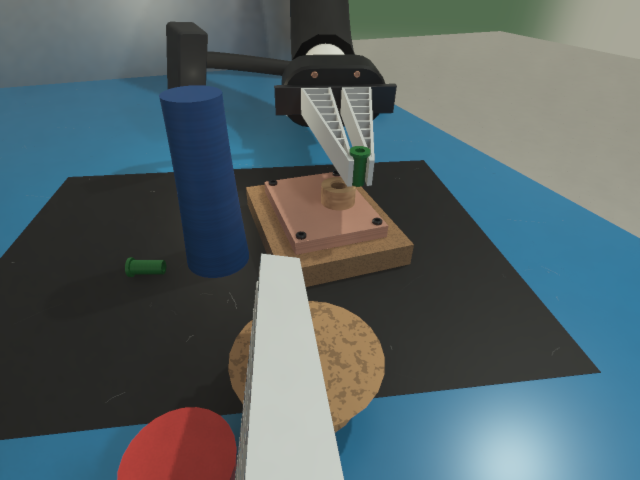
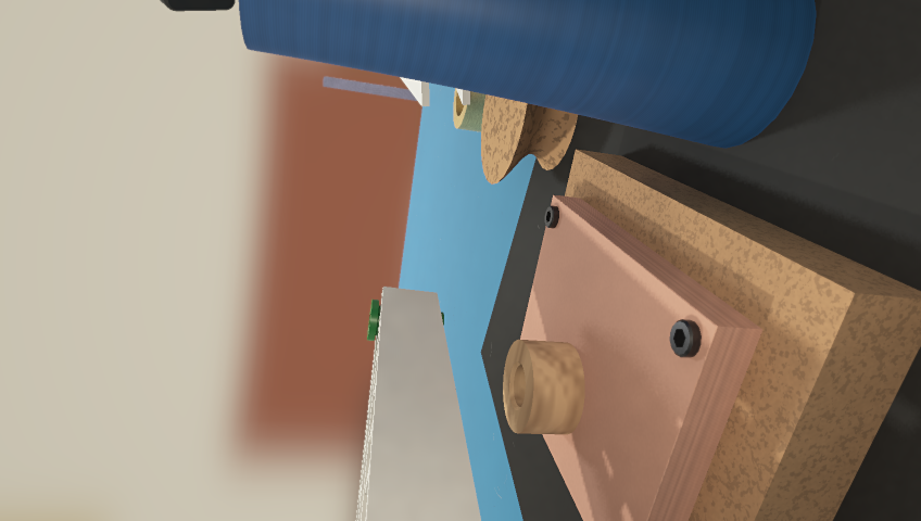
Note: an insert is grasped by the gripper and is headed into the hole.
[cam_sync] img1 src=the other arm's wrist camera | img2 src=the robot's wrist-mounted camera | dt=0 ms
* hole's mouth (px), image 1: [338, 184]
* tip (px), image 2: [441, 327]
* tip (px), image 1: [357, 183]

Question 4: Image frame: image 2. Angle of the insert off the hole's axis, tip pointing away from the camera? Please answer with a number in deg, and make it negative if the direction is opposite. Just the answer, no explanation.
-2
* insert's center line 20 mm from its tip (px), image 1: [359, 153]
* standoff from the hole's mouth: 16.0 mm
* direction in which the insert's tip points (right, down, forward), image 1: [-0.01, 0.78, 0.62]
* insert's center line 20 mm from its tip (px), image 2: [375, 320]
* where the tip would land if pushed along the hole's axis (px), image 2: [491, 330]
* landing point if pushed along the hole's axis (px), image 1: [355, 205]
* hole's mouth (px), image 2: [517, 385]

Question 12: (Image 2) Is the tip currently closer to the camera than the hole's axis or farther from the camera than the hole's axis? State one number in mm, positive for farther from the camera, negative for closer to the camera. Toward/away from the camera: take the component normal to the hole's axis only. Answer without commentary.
25.7
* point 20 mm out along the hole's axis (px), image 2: [442, 382]
